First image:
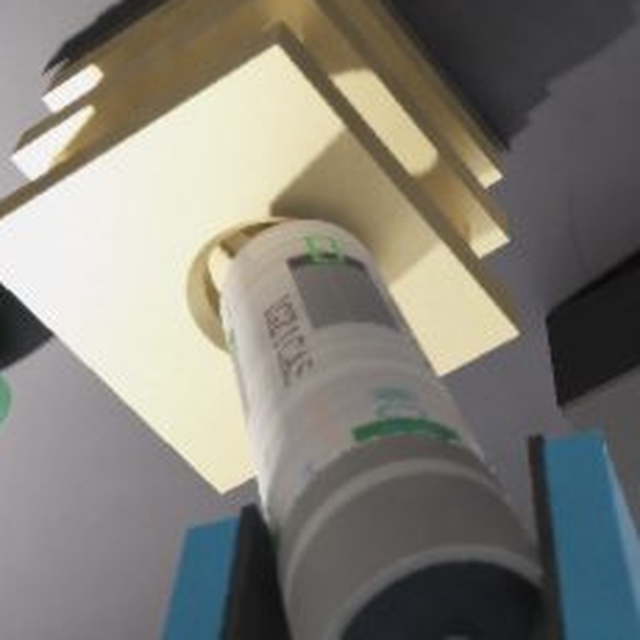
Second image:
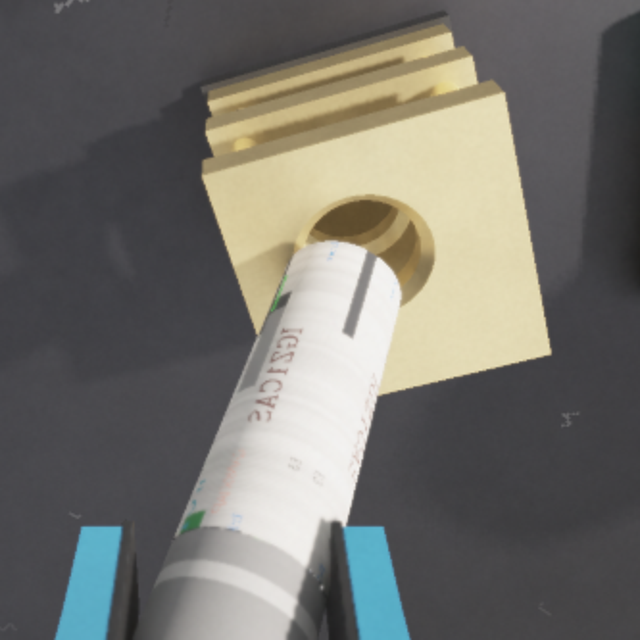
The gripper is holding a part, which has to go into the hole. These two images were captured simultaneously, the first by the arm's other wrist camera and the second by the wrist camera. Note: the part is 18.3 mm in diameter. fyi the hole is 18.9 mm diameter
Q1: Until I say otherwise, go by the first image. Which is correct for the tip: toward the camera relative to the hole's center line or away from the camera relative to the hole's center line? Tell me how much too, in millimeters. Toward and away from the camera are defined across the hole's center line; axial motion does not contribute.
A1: Toward, 4 mm
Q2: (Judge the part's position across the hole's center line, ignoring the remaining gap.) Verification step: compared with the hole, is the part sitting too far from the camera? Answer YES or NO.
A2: NO
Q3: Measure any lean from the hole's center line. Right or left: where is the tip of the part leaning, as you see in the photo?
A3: left
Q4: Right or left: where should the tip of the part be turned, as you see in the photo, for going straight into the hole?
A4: right
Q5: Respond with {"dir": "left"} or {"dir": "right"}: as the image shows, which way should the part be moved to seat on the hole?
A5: {"dir": "left"}
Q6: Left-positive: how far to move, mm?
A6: 2 mm
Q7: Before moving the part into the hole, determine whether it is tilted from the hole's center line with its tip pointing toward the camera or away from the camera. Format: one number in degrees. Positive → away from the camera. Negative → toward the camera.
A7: 18
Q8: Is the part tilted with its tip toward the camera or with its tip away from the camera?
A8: It's tilted 18° with its tip away from the camera.
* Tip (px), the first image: (300, 294)
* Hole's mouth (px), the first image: (280, 295)
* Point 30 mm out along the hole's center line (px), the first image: (249, 496)
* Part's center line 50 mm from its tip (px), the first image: (396, 546)
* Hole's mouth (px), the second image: (364, 258)
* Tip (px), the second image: (342, 286)
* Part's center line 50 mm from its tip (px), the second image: (245, 580)
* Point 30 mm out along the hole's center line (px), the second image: (396, 376)
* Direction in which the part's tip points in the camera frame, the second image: [0.31, -0.56, 0.77]
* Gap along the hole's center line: 4 mm
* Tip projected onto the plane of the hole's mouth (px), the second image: (338, 272)
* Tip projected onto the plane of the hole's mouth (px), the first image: (303, 271)
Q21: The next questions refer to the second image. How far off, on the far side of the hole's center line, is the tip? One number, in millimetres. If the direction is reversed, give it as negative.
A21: 1
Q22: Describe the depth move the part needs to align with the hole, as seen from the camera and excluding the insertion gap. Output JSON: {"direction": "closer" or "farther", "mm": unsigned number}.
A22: {"direction": "closer", "mm": 1}
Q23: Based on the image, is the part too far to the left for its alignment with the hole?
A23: Yes
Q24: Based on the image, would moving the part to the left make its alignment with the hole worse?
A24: Yes
